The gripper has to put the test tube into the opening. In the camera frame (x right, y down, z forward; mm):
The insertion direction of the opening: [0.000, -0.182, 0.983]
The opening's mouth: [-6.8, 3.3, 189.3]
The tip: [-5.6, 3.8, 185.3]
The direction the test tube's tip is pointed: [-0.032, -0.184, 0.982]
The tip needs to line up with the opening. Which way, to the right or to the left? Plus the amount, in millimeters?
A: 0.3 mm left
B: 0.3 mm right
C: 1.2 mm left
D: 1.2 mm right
C

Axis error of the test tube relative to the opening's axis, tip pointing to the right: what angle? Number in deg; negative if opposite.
-2

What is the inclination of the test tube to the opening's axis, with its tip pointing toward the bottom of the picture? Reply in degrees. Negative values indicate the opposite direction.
0
